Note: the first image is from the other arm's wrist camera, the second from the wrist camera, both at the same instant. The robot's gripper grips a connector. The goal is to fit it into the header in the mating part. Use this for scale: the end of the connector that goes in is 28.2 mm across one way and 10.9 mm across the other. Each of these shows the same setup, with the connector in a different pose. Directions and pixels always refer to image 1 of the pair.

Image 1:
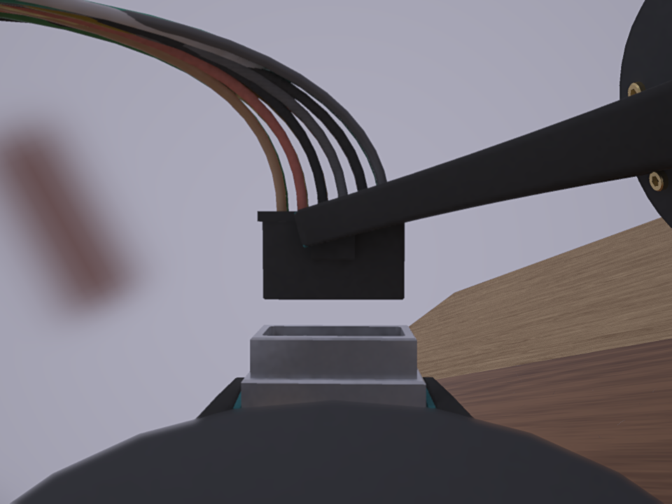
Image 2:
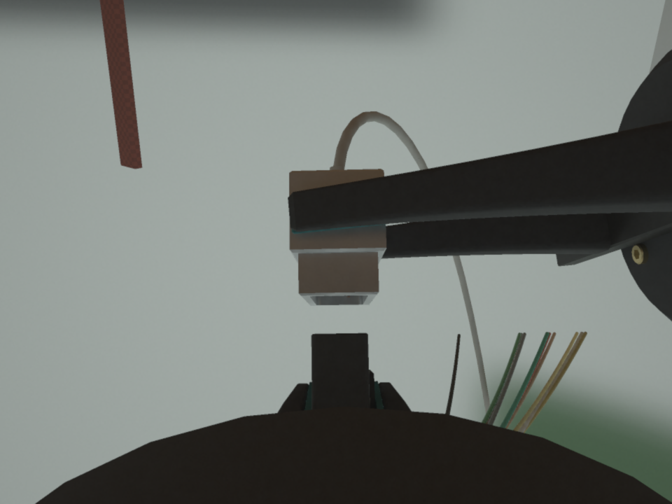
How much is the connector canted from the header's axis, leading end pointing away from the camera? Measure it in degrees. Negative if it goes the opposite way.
0.0
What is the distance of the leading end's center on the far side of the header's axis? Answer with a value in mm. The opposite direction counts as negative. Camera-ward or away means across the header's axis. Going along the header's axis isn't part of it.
0.0
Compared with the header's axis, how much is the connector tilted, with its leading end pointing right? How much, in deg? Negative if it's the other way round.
0.0
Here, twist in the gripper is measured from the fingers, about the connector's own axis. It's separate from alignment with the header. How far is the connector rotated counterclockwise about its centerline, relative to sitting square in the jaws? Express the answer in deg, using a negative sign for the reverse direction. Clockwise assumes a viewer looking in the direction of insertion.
0.0
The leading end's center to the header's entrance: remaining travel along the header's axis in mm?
7.1 mm

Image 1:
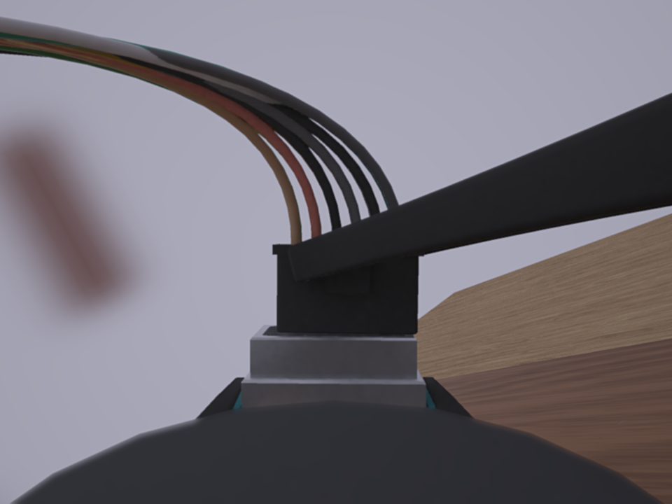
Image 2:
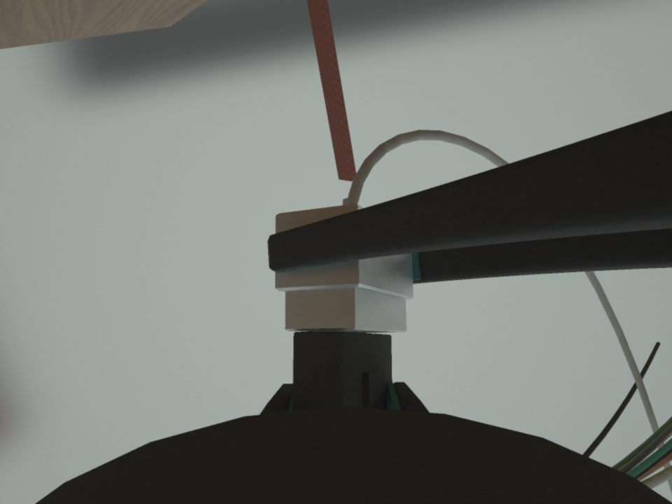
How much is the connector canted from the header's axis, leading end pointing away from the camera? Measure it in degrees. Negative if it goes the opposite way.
-0.3
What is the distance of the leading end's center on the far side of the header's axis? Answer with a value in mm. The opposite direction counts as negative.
0.1
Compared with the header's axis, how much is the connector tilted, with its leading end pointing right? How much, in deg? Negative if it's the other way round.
-0.8
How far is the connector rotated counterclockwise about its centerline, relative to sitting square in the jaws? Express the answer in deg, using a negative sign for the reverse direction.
25.2
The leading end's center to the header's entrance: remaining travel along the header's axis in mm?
0.4 mm

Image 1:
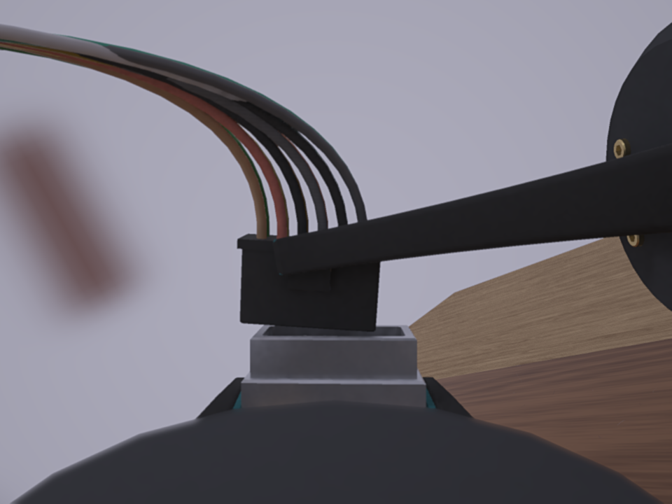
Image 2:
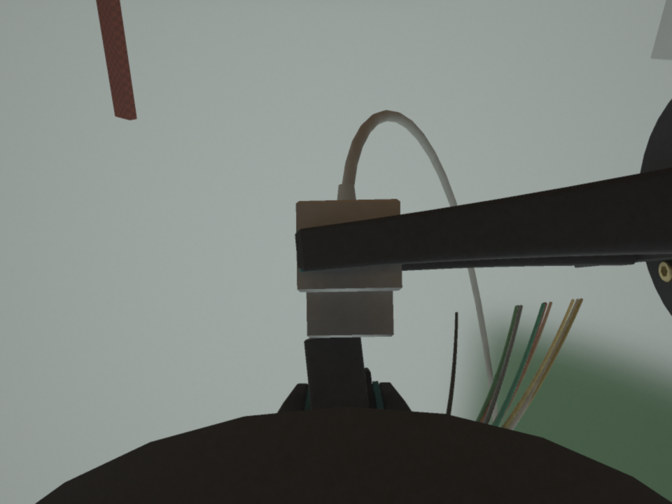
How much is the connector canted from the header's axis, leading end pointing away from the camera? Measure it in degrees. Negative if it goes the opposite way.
5.6
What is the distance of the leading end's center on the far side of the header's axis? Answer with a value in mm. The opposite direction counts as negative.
3.6
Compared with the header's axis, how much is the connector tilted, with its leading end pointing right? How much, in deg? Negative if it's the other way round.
-3.2
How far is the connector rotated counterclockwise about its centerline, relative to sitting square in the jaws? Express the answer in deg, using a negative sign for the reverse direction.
0.2
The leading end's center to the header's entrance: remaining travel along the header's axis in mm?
1.4 mm

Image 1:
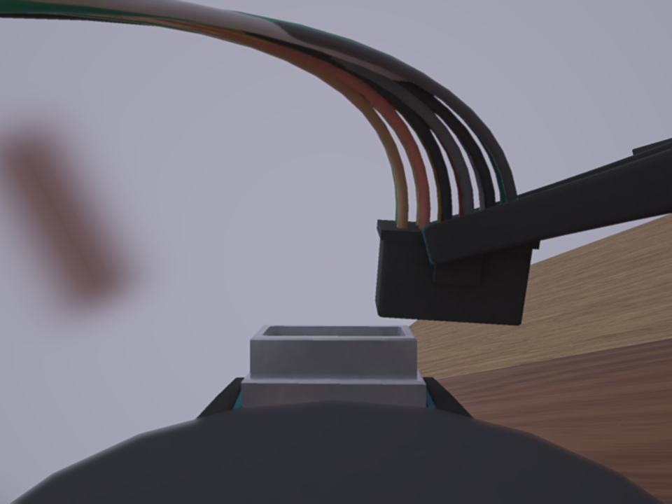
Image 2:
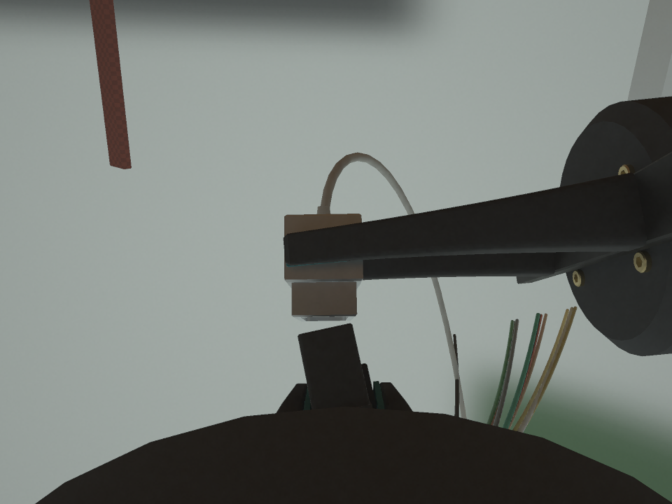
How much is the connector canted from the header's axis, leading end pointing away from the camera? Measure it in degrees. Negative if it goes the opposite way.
10.8
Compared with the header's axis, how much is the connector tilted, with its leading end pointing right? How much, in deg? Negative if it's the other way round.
-4.6
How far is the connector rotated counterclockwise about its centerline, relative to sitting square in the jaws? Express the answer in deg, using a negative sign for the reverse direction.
0.4
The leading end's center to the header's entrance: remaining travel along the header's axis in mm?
4.0 mm

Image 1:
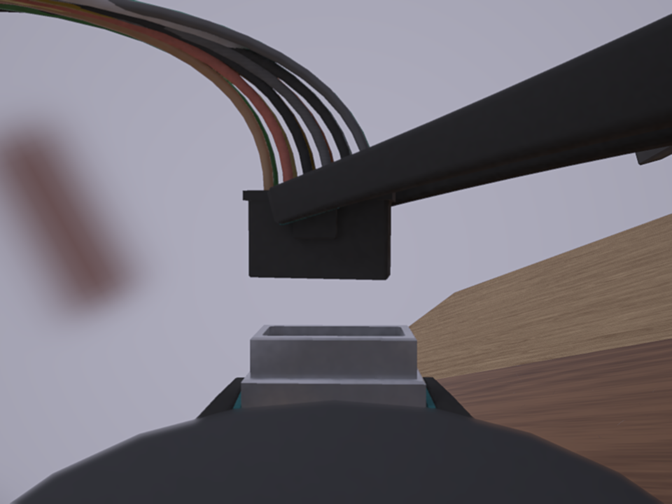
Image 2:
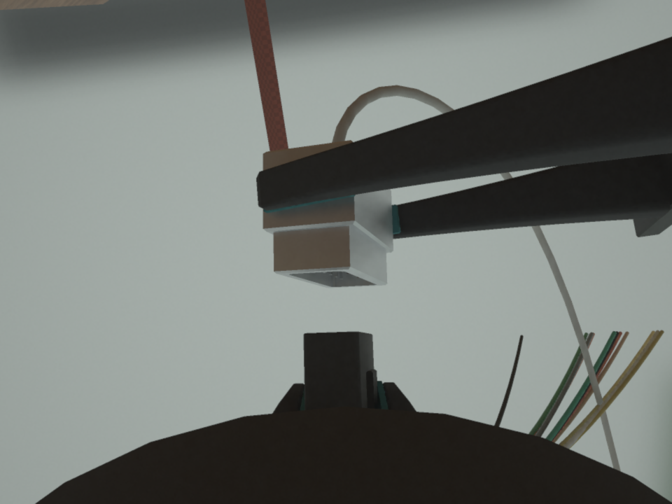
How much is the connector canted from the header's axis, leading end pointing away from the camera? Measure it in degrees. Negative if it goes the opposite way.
0.8
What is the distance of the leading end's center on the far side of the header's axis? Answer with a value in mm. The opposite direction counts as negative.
0.2
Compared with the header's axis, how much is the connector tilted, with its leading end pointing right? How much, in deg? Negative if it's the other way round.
-0.4
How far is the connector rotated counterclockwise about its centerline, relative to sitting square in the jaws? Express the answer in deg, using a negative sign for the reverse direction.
8.8
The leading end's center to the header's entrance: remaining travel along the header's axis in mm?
11.3 mm
